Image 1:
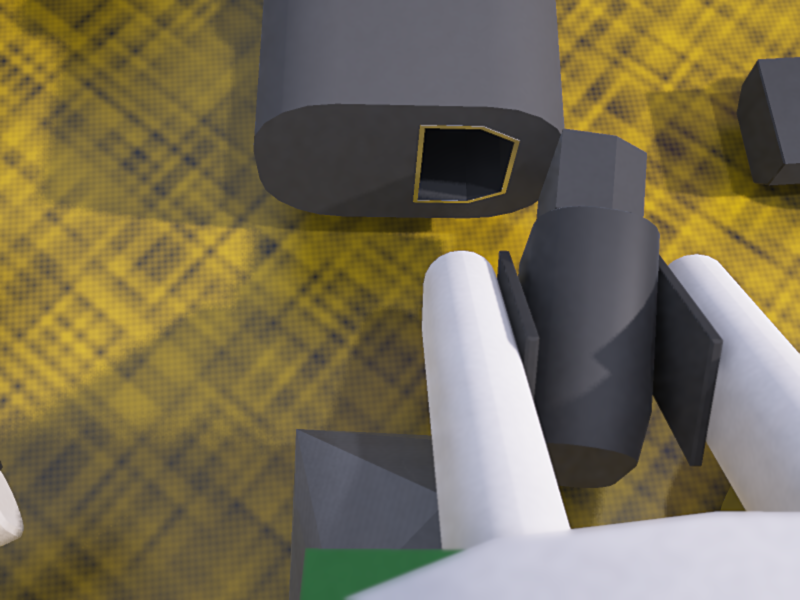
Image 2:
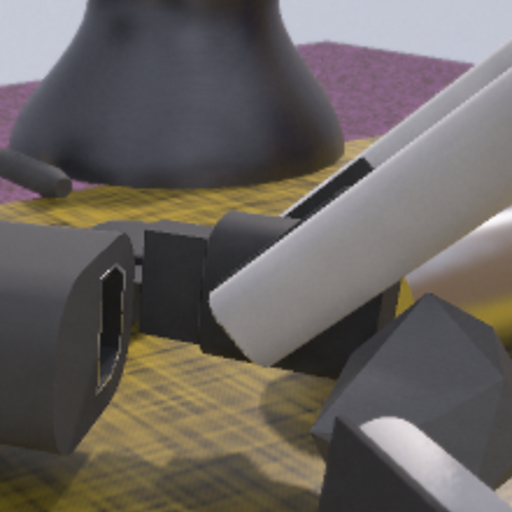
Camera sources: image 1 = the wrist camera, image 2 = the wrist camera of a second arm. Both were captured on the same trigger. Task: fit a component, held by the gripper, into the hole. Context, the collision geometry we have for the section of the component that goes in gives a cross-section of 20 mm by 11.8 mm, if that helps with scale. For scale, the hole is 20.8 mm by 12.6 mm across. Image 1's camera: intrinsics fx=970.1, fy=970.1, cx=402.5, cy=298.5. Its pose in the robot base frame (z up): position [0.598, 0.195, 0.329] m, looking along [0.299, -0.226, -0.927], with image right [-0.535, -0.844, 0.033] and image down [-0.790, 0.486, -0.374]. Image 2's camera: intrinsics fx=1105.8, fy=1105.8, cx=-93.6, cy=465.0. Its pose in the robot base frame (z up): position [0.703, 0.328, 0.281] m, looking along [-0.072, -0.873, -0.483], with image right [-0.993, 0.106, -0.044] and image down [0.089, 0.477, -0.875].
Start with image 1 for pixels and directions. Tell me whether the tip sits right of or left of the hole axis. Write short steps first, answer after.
Tip at (591, 171), hole at (464, 167)
Gap along the axis ≈ 2.7 mm
Pushed straight in, it lands at (590, 154)
Its miss has a component of 126.6 px right
Scale that way ≈ 7.06 px/mm
Offset = 126.6 / 7.06 = 17.9 mm
=> right
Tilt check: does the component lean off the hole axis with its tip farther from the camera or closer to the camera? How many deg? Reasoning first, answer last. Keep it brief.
If it were straight, the component would be seen about 61° from end-on
It's seen about 60° from end-on
Its back end leans 61 - 60 = 1° closer to the camera, so its tip points farther from the camera
=> farther, 1°
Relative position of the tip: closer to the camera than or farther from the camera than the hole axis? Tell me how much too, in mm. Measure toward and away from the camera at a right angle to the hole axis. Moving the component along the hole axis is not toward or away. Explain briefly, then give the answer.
Image 1: tip at (591, 171), hole at (464, 167)
Image 2: tip at (153, 272), hole at (111, 324)
Let g be the gap along the axis, d the offset away from image 1's camera, and s the offset to the right in image 1
s ≈ 17.9 mm
In image 1 it looks 1.1 mm out along the axis: 0.87 g + 0.49 d - 0.04 s = 1.1
In image 2 it looks -10.5 mm across the axis (down is positive): 0.84 d - 0.54 s = -10.5
Solving: g = 2.6 mm, d = -1.0 mm
=> closer, 1.0 mm
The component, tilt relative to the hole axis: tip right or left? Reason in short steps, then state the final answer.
Tip at (591, 171)
30 mm back along its center line: (576, 373)
If it were straight, that would be at (608, 376)
The difference has a component of 32.0 px left
At about 7.9 px/mm, that's 32.0 / 7.9 = 4.1 mm
Its back end leans asin(4.1 / 30) = 8° that way, so its tip points right
=> right
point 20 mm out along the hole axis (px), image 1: (467, 295)
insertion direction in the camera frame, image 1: [0.00, -0.93, 0.37]
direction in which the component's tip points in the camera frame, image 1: [0.14, -0.92, 0.37]
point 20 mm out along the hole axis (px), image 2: (224, 339)
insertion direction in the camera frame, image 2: [-0.89, -0.18, 0.41]
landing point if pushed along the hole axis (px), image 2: (139, 271)
